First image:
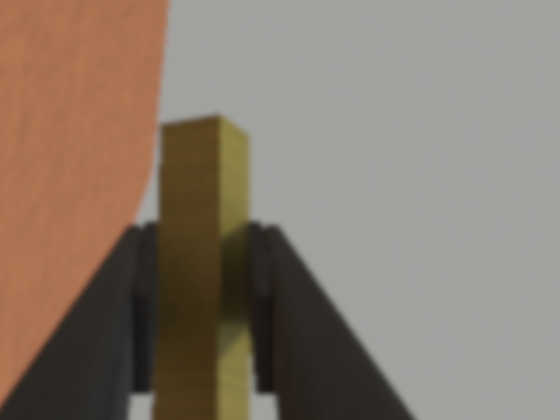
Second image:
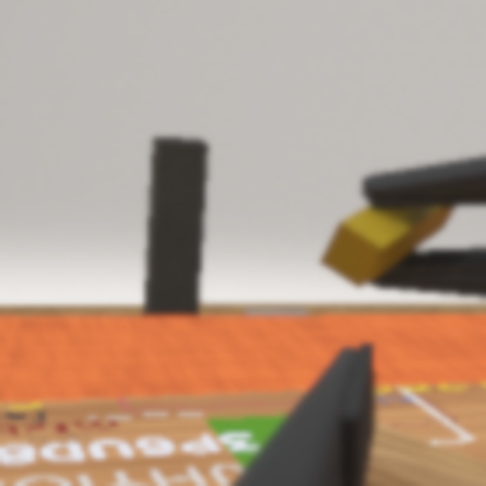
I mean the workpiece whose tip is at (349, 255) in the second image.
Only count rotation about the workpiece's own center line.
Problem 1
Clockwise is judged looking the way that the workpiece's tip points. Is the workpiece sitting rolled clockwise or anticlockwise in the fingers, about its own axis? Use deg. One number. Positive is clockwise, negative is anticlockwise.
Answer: -26

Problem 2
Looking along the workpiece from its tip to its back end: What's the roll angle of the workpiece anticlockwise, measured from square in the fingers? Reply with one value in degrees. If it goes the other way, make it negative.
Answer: -26

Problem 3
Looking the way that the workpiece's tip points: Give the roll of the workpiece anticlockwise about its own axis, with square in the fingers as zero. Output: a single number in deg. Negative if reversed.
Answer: 26
